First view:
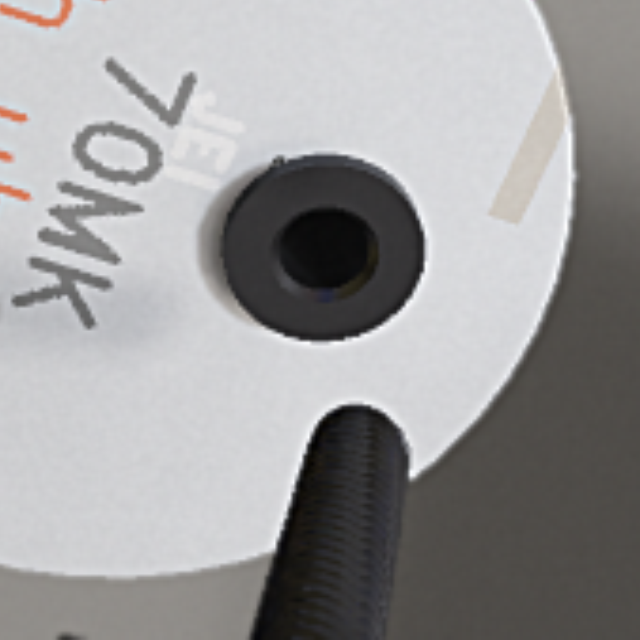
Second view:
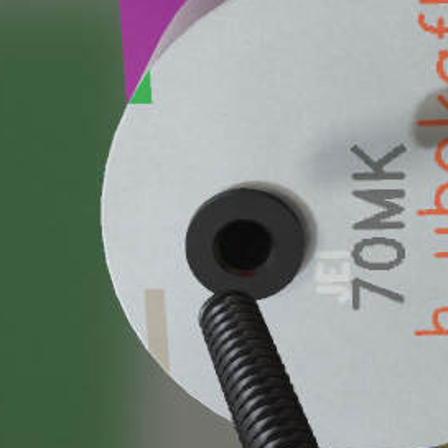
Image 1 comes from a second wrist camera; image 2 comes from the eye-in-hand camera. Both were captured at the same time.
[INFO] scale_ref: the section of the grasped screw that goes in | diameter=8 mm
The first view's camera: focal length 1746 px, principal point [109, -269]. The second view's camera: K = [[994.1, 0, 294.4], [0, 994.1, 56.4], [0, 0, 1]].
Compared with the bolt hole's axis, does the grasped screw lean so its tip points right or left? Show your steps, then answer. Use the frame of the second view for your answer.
Tip at [227, 310]
20 mm back along its center line: [273, 428]
If it were straight, that would be at [215, 406]
The difference has a component of 60.5 px right
At about 9.02 px/mm, that's 60.5 / 9.02 = 6.7 mm
Its back end leans asin(6.7 / 20) = 20° that way, so its tip points left
Answer: Left
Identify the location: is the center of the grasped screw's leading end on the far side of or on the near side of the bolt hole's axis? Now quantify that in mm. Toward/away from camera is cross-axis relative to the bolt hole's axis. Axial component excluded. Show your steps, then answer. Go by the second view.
The second view: tip at [227, 310], bolt hole at [244, 248]
The first view: tip at [359, 452], bolt hole at [324, 254]
Let g be the gap along the axis, d the offset away from the second view's camera, and s the offset to the right in the second view
s ≈ -1.4 mm
In the second view it looks 8.1 mm out along the axis: 0.46 g + 0.89 d + 0.01 s = 8.1
In the first view it looks 14.8 mm out along the axis: 0.55 g - 0.64 d - 0.54 s = 14.8
Solving: g = 22.6 mm, d = -2.5 mm
Answer: 2.5 mm to the near side
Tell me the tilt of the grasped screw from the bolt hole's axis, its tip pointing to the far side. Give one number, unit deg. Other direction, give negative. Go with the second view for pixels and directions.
-10
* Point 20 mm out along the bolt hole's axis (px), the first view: [354, 399]
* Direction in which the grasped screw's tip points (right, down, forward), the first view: [0.22, 0.02, 0.97]
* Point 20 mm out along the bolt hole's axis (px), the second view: [237, 318]
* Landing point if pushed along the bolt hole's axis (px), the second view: [236, 232]
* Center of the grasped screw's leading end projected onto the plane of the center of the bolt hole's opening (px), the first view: [324, 282]
